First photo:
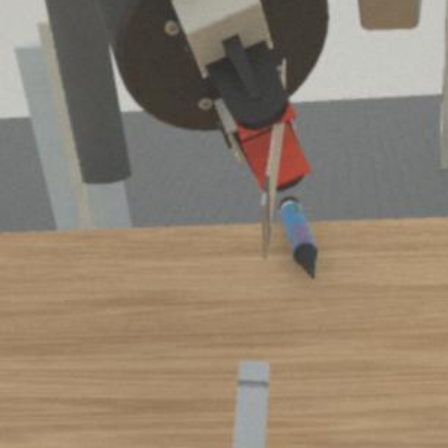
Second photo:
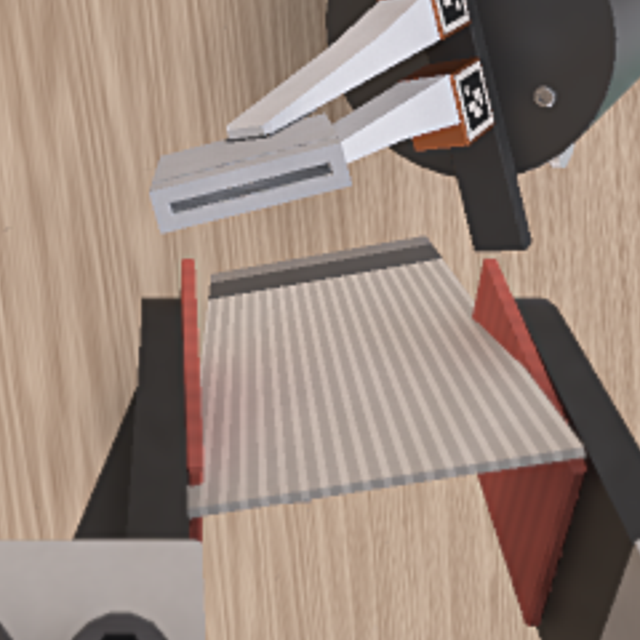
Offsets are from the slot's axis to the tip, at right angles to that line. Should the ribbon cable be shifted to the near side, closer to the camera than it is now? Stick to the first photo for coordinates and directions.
No
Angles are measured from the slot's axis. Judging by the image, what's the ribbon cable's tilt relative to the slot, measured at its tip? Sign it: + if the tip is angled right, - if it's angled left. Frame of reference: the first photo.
-3°
